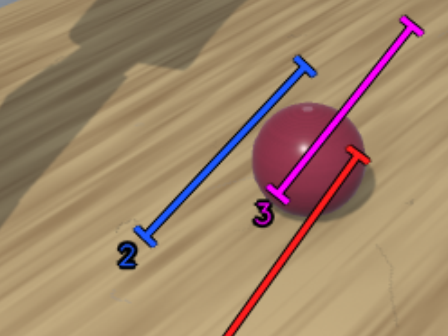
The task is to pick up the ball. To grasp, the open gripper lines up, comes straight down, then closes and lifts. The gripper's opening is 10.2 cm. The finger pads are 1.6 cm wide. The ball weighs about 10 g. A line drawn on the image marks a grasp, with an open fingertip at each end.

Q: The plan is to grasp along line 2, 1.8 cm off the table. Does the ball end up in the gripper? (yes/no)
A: no
